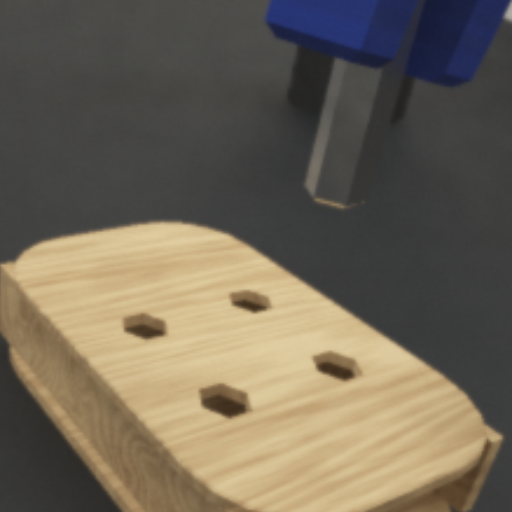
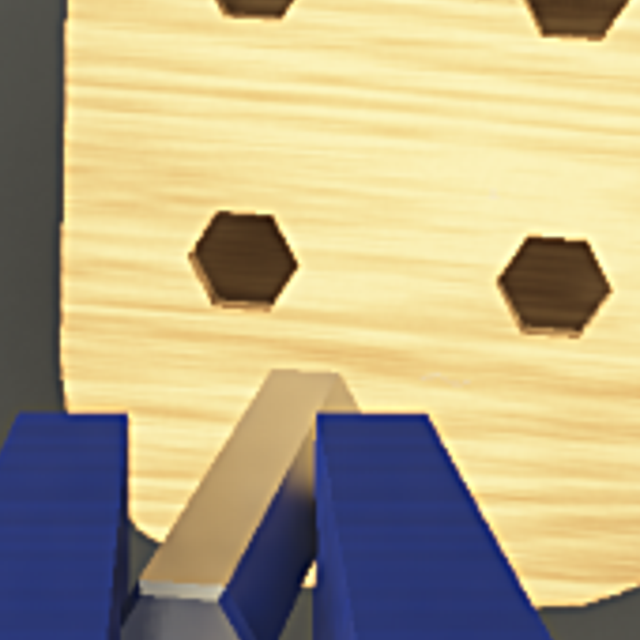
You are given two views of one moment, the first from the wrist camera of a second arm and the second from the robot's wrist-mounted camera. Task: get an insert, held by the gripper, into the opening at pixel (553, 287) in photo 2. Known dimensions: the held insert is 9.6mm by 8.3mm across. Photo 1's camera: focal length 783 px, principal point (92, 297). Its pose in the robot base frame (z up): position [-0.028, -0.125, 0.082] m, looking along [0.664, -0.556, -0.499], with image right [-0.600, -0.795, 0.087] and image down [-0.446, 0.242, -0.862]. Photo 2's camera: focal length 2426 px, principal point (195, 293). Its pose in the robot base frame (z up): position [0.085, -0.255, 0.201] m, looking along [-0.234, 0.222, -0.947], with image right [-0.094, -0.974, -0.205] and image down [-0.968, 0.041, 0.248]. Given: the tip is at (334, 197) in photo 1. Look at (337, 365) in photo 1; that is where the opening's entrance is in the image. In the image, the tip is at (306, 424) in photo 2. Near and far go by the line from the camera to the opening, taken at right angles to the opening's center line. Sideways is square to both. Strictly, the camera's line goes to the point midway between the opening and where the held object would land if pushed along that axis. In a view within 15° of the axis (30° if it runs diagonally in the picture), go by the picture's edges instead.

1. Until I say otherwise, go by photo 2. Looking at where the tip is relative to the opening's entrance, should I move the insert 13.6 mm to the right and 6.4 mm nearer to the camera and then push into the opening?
Yes. It's already straight, so go ahead.
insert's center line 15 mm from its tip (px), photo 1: (360, 99)
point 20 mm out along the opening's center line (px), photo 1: (365, 271)
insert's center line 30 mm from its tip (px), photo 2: (224, 576)
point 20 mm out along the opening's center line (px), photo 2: (536, 351)
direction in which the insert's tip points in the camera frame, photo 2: [0.20, -0.25, 0.95]
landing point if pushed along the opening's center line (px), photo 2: (376, 295)
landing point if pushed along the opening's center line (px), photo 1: (284, 390)
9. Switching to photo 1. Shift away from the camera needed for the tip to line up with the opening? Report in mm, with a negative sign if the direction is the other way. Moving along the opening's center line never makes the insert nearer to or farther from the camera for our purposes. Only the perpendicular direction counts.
12.9
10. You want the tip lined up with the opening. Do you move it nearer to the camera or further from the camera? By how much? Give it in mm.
further, 12.9 mm
